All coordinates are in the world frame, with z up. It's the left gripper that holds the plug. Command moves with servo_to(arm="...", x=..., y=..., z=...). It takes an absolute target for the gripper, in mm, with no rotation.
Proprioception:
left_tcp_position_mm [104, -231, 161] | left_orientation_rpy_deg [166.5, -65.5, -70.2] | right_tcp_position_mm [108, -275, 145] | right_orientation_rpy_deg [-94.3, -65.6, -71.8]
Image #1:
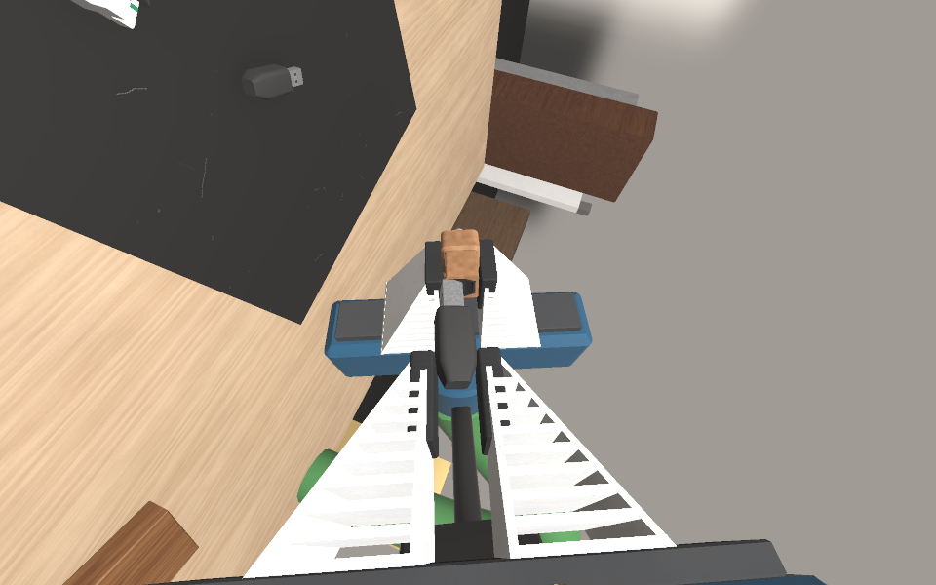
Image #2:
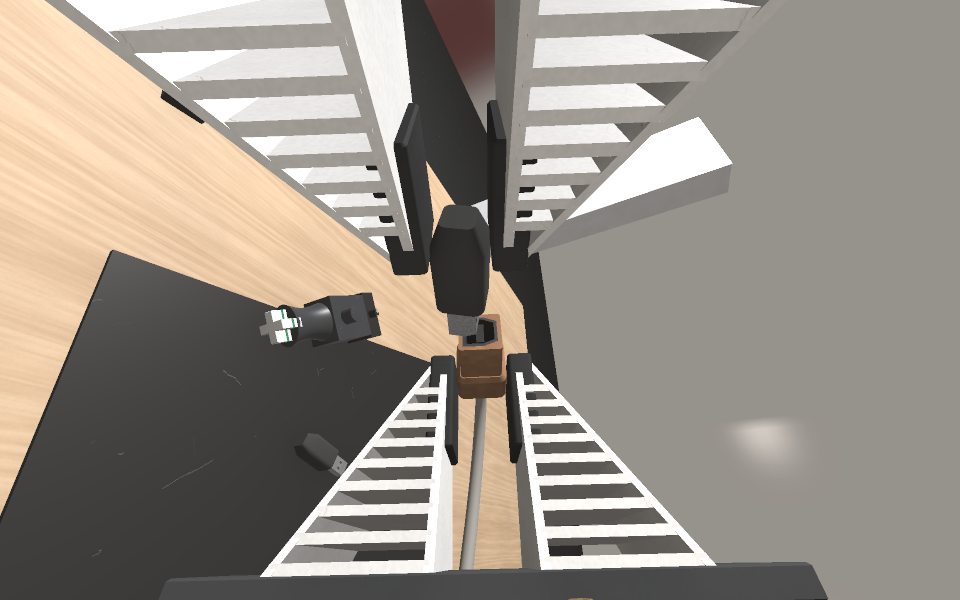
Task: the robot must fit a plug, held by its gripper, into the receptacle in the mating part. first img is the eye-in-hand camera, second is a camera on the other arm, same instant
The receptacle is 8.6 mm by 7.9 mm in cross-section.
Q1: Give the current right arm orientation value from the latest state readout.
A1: [-94.3, -65.6, -71.8]
